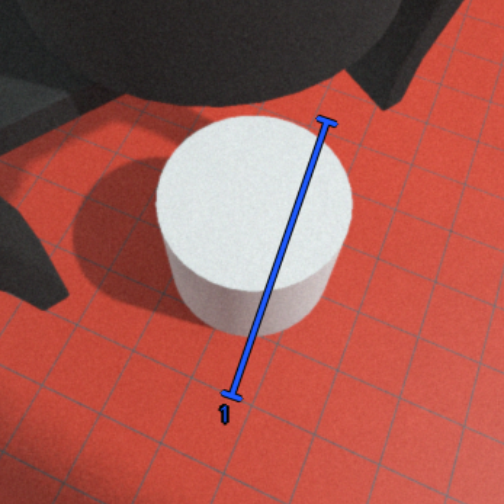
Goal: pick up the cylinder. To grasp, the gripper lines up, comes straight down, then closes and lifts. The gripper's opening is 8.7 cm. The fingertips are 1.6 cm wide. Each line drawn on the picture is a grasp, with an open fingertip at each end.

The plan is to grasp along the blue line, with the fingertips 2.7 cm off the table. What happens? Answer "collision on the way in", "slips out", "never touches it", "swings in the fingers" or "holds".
holds
